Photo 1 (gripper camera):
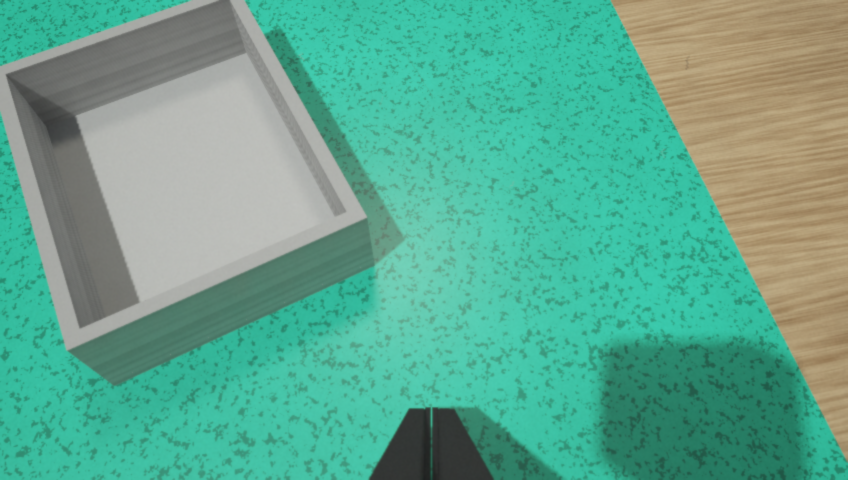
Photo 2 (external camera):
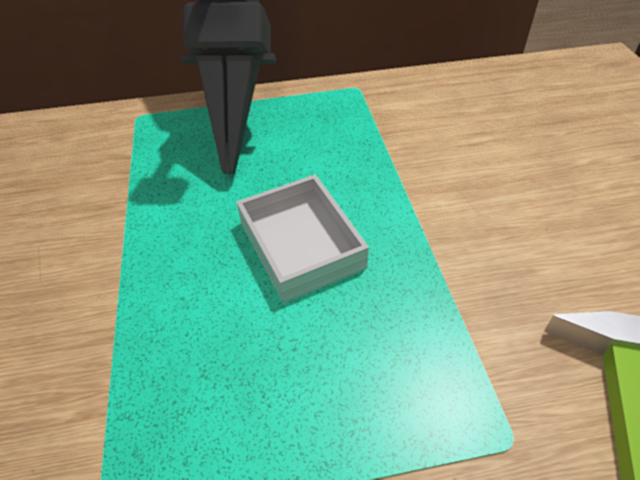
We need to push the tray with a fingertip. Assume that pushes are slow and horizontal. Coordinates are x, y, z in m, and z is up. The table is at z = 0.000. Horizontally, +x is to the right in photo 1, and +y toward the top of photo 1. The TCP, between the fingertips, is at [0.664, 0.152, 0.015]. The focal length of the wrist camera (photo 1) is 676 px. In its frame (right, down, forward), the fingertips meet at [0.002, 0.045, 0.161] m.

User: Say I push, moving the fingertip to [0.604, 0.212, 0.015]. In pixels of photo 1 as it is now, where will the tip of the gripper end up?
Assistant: [219, 214]

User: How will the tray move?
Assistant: It slides along with almost no turn.

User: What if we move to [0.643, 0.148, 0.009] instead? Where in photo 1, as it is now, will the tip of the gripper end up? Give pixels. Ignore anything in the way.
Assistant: [345, 451]
